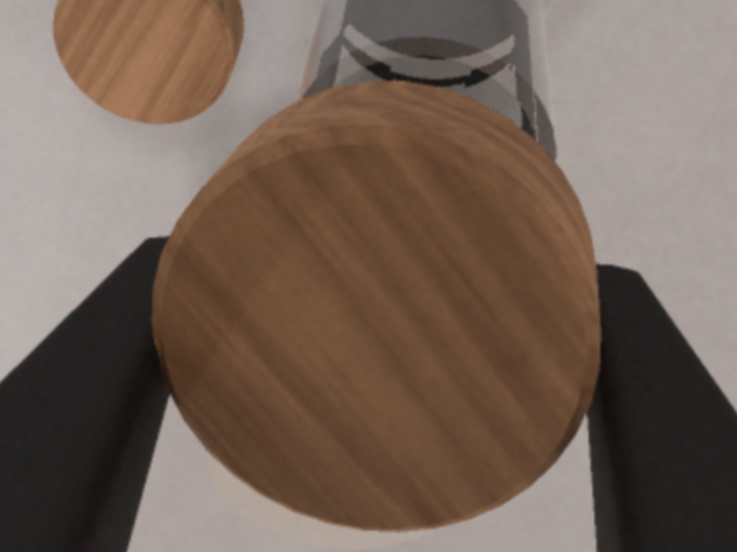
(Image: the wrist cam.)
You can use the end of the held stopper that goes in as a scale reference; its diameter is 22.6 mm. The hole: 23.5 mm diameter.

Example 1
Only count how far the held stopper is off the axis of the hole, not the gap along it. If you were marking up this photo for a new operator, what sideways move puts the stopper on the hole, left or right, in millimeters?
Left, 0.7 mm

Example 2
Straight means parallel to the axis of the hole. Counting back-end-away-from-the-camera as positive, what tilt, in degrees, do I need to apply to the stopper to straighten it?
14 degrees

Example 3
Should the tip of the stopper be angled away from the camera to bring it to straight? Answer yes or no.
no

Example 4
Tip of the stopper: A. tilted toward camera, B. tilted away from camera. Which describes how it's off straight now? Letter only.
B

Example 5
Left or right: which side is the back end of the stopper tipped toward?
Left

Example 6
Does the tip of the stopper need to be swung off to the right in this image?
No.
